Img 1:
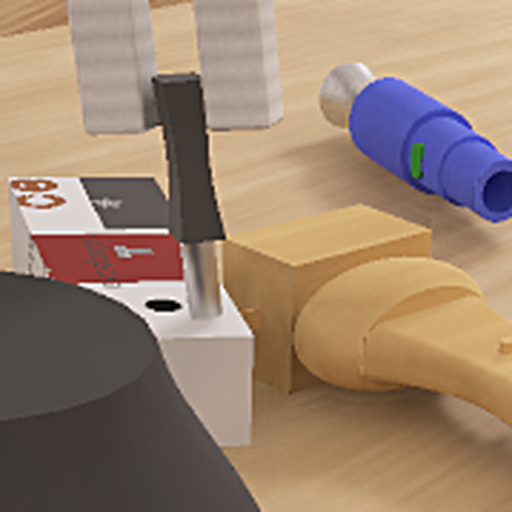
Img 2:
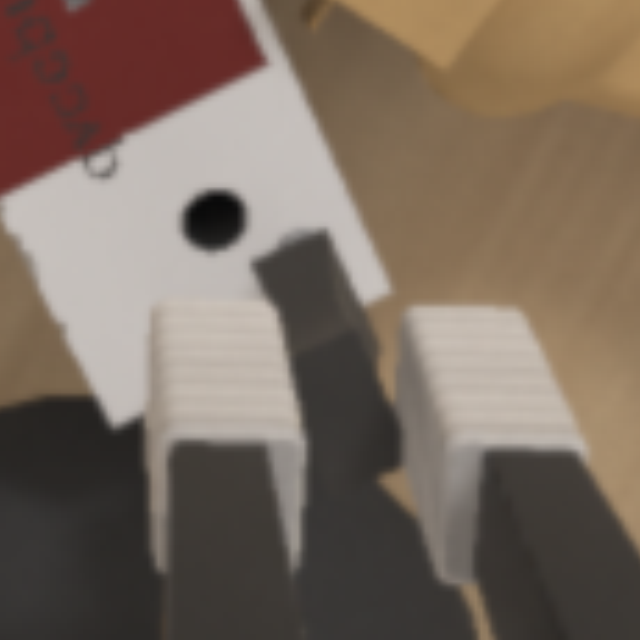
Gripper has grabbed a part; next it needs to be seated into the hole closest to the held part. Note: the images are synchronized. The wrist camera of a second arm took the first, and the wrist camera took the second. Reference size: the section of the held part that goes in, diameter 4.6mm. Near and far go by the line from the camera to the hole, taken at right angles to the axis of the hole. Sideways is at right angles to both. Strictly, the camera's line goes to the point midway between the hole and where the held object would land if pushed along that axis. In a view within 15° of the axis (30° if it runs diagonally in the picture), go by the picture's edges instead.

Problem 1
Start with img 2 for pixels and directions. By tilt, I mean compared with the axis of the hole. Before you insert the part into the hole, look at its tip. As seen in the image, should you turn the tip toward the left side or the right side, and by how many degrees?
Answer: The left side, 5 degrees

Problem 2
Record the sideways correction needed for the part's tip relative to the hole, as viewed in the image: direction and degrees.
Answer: Left, 5°

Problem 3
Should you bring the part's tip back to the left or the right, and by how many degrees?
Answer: The left, 5°

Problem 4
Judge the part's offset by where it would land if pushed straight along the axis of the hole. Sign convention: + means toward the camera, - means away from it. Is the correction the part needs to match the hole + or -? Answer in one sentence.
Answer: The correction is +.

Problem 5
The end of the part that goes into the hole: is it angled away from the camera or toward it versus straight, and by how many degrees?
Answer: Away from the camera, 9°

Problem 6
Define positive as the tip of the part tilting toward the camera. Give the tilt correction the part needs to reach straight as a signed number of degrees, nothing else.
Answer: 9

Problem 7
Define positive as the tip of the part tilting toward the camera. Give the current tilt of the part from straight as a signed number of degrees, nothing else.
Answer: -9

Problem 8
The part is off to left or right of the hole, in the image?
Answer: Right

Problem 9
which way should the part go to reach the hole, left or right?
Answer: left
